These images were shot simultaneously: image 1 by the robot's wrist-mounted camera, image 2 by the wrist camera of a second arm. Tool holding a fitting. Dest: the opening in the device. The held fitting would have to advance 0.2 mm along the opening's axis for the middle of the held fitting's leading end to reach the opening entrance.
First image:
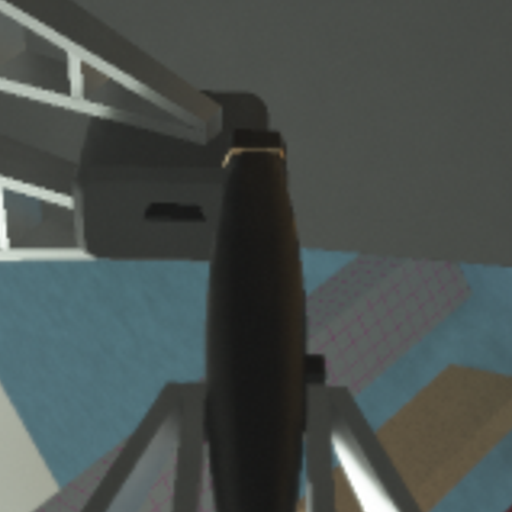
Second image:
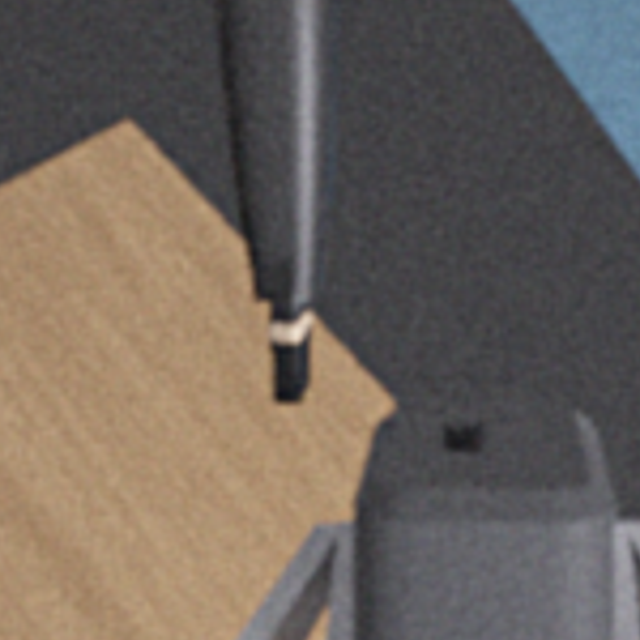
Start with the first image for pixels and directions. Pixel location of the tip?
(256, 136)

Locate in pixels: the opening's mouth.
(174, 212)

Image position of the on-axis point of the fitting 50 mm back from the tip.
(255, 456)

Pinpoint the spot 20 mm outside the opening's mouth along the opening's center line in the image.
(160, 323)

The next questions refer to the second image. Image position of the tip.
(291, 394)

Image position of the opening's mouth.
(460, 436)

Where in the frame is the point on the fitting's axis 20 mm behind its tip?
(281, 93)

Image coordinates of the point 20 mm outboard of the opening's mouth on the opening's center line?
(462, 104)

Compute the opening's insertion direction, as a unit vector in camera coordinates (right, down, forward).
[-0.01, 1.00, 0.06]

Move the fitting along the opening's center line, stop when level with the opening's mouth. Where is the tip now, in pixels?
(291, 397)

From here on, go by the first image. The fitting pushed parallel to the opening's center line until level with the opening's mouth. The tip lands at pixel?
(256, 135)

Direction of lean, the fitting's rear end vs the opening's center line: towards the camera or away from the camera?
towards

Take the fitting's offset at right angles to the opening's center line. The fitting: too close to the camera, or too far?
Too close

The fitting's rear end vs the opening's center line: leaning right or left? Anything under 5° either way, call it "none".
none

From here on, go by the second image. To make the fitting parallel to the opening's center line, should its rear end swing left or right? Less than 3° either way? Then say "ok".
ok
